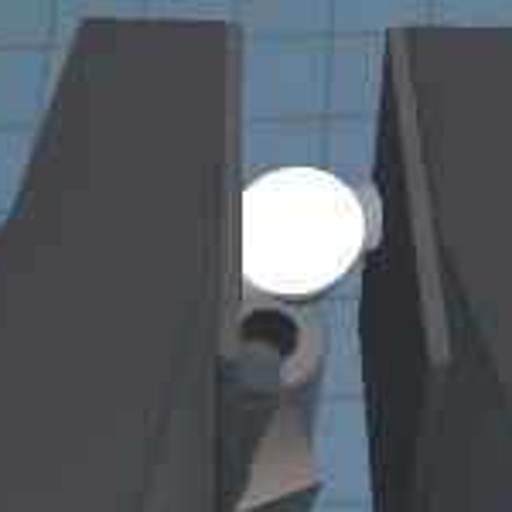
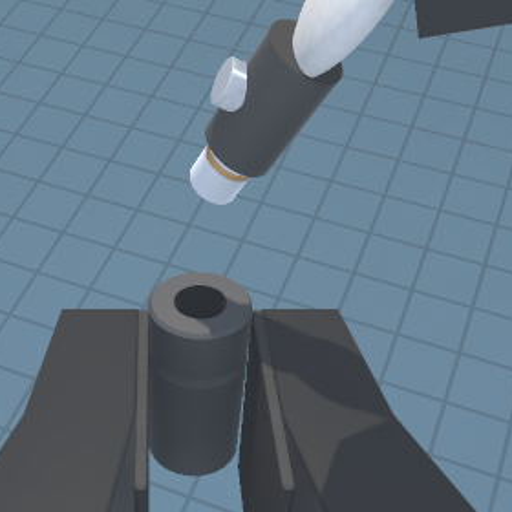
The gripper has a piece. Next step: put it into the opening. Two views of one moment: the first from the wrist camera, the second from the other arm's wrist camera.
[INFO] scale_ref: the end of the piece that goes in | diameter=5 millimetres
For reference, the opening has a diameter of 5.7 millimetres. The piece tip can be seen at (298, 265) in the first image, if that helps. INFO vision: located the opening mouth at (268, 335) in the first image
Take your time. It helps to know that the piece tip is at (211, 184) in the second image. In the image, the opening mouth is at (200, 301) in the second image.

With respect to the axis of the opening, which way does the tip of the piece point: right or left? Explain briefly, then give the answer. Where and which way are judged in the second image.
Tip at (211, 184)
10 mm back along its center line: (266, 107)
If it were straight, that would be at (217, 82)
The difference has a component of 50.5 px right
At about 11.44 px/mm, that's 50.5 / 11.44 = 4.4 mm
Its rear end leans asin(4.4 / 10) = 26° that way, so its tip points left
So: left

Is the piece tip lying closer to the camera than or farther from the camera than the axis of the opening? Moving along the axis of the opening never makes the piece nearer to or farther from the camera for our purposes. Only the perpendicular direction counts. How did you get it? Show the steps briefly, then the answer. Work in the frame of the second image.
The second image: tip at (211, 184), opening at (200, 301)
The first image: tip at (298, 265), opening at (268, 335)
Let g be the gap along the axis, d the offset away from the second image's camera, and s the offset to the right in the second image
s ≈ 0.5 mm
In the second image it looks 11.2 mm out along the axis: 0.78 g + 0.62 d = 11.2
In the first image it looks 2.1 mm across the axis (right is positive): 0.94 d + 0.33 s = 2.1
Solving: g = 12.7 mm, d = 2.1 mm
So: farther

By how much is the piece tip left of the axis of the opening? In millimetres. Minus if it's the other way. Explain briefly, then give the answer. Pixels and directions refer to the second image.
Tip at (211, 184), opening at (200, 301)
Gap along the axis ≈ 12.7 mm
Pushed straight in, it lands at (205, 290)
Its miss has a component of 4.3 px right
Scale that way ≈ 9.29 px/mm
Offset = 4.3 / 9.29 = 0.5 mm
So: -0.5

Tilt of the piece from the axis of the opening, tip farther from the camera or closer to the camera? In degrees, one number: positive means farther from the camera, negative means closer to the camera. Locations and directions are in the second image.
11
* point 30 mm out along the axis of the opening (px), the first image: (282, 150)
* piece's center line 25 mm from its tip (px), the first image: (297, 252)
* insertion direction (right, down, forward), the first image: [-0.03, 0.50, 0.87]
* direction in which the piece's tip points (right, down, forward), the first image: [0.03, 0.03, 1.00]
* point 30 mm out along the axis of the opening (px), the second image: (216, 4)
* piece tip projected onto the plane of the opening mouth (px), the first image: (291, 334)
